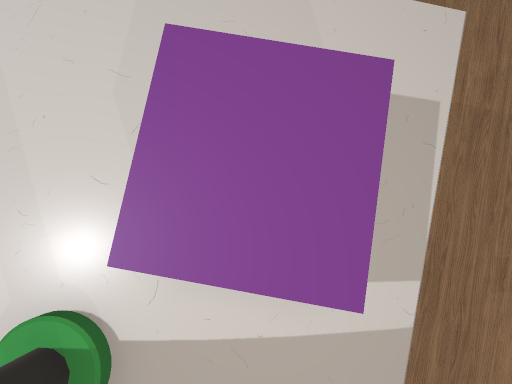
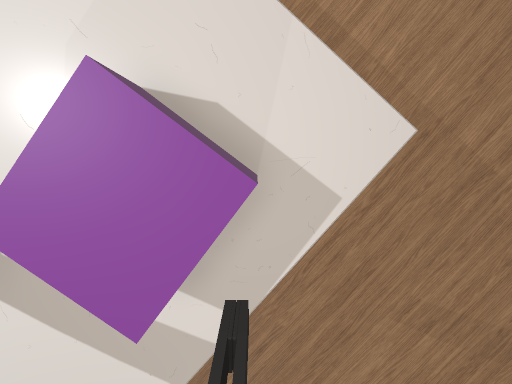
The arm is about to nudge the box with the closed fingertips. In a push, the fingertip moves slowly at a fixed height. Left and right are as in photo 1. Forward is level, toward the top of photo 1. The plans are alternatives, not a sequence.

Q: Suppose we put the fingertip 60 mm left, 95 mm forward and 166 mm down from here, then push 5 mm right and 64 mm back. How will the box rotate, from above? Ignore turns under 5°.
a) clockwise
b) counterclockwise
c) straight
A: a

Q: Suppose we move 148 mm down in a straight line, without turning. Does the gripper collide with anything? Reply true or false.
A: false

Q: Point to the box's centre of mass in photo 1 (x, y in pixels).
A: (257, 174)

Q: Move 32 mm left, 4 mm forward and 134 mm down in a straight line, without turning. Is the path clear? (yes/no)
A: no

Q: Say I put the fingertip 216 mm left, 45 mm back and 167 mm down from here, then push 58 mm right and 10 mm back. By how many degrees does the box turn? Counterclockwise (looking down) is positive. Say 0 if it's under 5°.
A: 15

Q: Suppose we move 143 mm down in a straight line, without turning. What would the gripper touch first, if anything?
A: Nothing

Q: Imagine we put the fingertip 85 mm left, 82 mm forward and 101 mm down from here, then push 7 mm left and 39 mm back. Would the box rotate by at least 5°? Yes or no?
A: No

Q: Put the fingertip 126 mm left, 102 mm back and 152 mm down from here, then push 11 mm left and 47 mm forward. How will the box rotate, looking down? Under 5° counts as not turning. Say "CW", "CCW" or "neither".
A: CW

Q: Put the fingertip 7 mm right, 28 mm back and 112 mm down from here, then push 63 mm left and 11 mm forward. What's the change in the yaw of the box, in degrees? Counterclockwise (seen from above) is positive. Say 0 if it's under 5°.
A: 0

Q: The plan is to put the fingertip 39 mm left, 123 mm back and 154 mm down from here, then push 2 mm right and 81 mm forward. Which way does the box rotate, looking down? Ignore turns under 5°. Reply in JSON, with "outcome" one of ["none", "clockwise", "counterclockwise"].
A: {"outcome": "counterclockwise"}

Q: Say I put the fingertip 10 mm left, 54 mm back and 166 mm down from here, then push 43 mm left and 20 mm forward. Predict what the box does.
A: It slides along with almost no turn.

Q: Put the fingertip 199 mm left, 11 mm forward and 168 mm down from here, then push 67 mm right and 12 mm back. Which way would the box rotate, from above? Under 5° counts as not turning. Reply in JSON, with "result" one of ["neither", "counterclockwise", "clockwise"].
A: {"result": "neither"}

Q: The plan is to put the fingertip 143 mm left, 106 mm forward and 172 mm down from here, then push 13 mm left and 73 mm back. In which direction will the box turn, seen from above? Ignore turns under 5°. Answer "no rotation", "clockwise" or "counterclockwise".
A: counterclockwise

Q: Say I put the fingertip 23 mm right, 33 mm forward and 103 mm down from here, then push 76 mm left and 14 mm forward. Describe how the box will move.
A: It slides, and turns counterclockwise by about 20° (seen from above).

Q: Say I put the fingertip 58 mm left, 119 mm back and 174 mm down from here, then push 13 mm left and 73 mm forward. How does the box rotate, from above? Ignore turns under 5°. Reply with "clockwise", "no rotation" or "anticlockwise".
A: anticlockwise
